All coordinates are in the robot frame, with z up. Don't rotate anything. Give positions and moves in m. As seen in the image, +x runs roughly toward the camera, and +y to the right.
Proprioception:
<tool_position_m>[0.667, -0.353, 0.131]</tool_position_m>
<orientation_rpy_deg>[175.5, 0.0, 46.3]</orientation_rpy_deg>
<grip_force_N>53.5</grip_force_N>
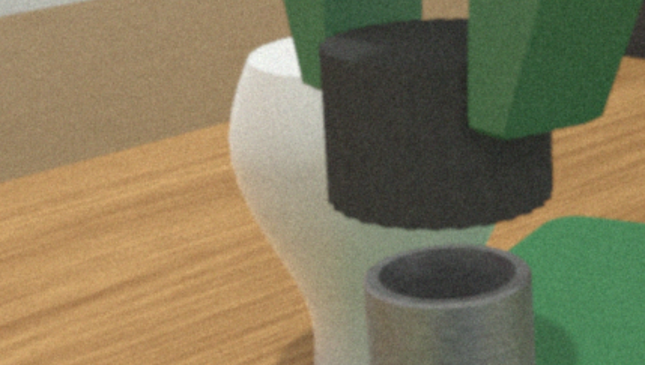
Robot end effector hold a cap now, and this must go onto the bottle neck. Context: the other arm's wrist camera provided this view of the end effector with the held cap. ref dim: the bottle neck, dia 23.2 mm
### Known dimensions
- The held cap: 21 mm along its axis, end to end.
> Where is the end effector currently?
[0.667, -0.353, 0.131]
